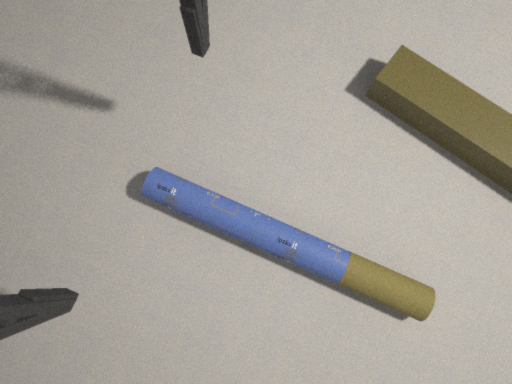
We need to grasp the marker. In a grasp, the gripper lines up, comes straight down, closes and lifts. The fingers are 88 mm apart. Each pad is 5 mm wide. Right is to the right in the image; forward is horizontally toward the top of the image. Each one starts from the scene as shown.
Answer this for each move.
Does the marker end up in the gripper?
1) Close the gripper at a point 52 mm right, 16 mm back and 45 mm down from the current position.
No.
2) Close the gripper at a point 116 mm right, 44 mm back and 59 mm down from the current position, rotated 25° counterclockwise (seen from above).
No.
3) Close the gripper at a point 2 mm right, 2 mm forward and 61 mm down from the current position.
Yes.
